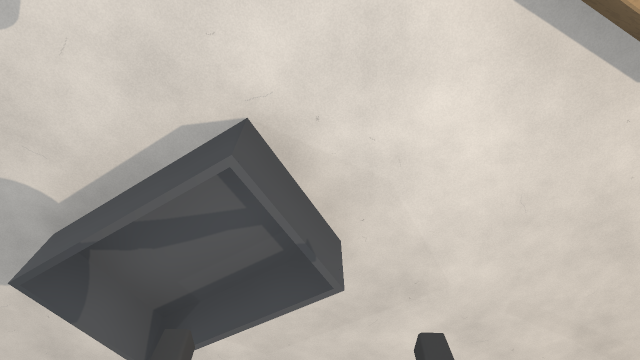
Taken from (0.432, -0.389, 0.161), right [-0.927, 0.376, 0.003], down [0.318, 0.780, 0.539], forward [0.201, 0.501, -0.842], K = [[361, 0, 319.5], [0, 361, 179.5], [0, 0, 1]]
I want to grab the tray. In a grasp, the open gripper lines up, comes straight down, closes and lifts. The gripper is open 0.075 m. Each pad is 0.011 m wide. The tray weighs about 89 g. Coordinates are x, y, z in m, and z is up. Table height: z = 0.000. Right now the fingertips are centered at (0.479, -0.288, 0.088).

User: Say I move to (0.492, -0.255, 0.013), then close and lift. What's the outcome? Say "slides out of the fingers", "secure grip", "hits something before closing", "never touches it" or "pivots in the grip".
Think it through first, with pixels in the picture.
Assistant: Open fingertips: (243, 257) and (376, 260)
Their height above the table: 0.013 m
Way in: clear.
The fingers overlap it by 0.023 m from their tips.
Width at the pads: 0.017 m
Once gripped, the pads press on it about 20° from head-on.
Weight: about 89 g
Center of mass: (191, 252), 0.077 m horizontally from the middle of where it's gripped
The pads can hold that.
Answer: secure grip
